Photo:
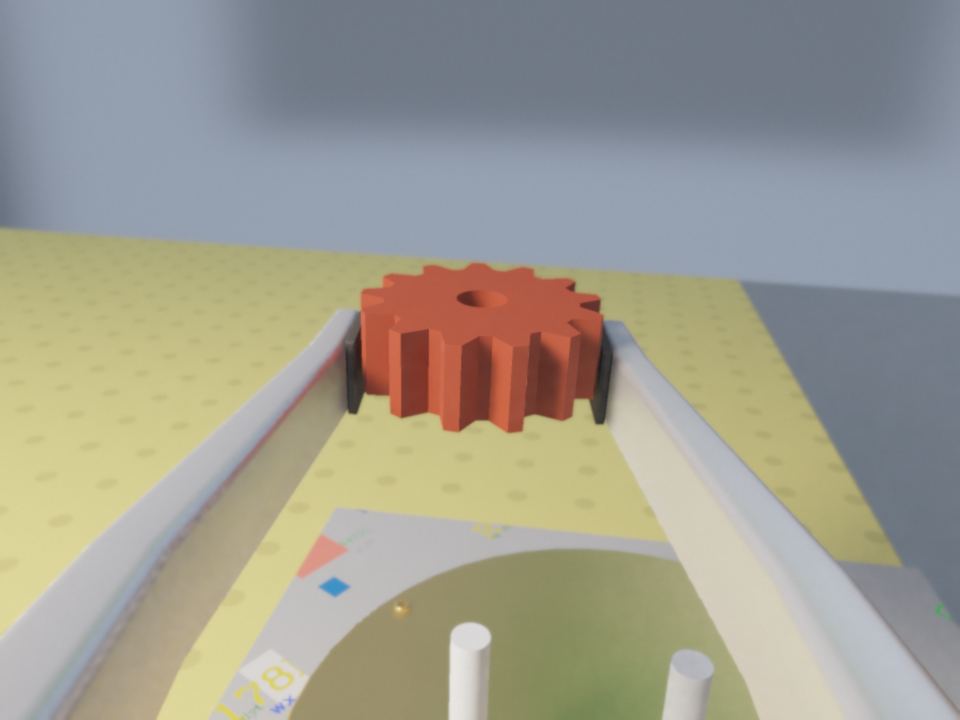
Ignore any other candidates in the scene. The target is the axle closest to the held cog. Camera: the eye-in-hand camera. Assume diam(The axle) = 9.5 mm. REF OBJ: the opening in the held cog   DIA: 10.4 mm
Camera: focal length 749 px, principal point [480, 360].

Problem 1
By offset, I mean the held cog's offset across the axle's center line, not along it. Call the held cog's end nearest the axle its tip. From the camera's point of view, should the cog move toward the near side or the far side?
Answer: Toward the near side.
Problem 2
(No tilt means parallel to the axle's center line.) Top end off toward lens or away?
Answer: toward
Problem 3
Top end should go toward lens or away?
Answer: away
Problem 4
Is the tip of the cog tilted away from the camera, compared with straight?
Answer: Yes
